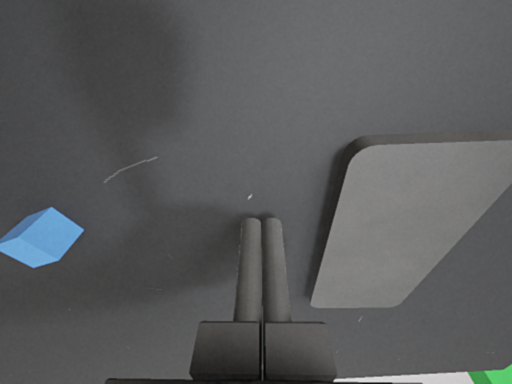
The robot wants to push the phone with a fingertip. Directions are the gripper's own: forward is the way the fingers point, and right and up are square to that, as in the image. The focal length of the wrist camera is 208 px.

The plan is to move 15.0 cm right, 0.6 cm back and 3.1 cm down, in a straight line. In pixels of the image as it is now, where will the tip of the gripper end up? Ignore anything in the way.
(497, 266)

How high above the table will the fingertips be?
1.0 cm

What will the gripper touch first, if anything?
The phone
